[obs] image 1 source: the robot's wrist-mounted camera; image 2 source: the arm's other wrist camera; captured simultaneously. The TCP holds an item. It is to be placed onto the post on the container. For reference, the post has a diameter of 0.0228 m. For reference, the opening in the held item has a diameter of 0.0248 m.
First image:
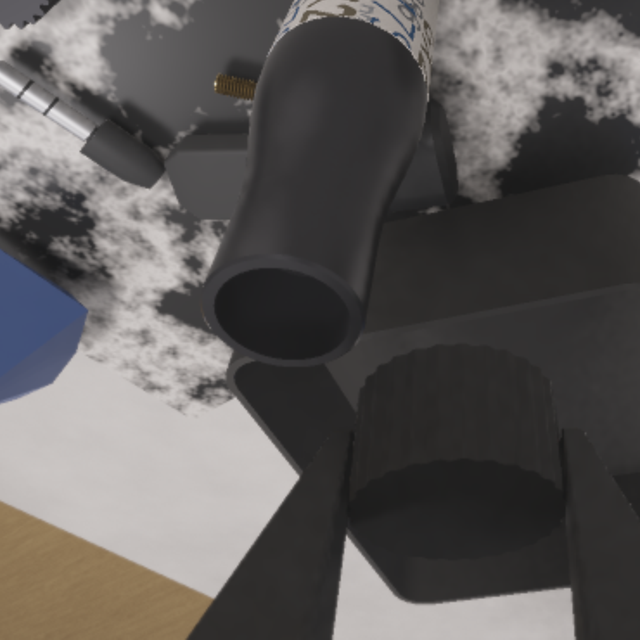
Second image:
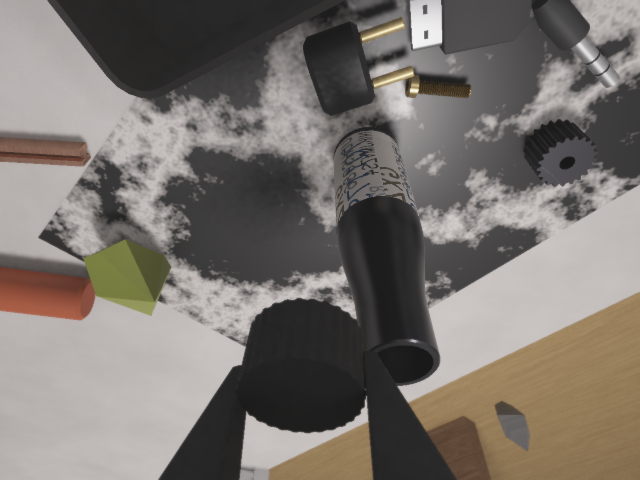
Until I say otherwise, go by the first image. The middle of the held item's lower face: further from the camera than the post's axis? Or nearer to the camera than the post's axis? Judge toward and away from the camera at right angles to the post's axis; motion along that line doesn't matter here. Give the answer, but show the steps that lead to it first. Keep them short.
The first image: leading end at (456, 403), post at (282, 316)
The second image: leading end at (306, 338), post at (400, 365)
Let g be the gap along the axis, d the offset away from the first image's camera, and s the offset to the right in the first image
s ≈ 26.7 mm
In the first image it looks 6.6 mm out along the axis: 0.75 g + 0.65 d - 0.11 s = 6.6
In the second image it looks -9.3 mm out along the axis: 0.84 g - 0.53 d - 0.12 s = -9.3
Solving: g = 1.2 mm, d = 13.3 mm
So: further

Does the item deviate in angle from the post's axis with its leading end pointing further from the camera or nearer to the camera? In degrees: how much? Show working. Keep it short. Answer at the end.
If it were straight, the item would be seen about 54° from end-on
It's seen about 57° from end-on
Its rear end leans 57 - 54 = 3° further from the camera, so its leading end points nearer to the camera
So: nearer, 3°

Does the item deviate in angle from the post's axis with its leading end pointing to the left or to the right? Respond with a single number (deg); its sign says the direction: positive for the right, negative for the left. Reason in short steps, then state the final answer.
Leading end at (456, 403)
10 mm back along its center line: (457, 463)
If it were straight, that would be at (454, 461)
The difference has a component of 3.5 px to the right
At about 6.93 px/mm, that's 3.5 / 6.93 = 0.5 mm
Its rear end leans asin(0.5 / 10) = 3° that way, so its leading end points to the left
So: -3
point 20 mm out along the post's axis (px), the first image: (247, 441)
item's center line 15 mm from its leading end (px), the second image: (301, 389)
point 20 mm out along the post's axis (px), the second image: (411, 434)
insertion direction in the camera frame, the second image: [0.00, -0.64, 0.77]
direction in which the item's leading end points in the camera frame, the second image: [0.05, -0.60, 0.80]
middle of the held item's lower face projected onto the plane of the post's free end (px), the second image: (306, 335)
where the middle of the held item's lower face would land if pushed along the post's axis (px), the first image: (456, 396)

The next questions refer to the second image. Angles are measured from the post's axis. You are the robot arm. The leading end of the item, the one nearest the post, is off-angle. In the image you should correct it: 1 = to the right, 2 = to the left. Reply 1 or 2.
2
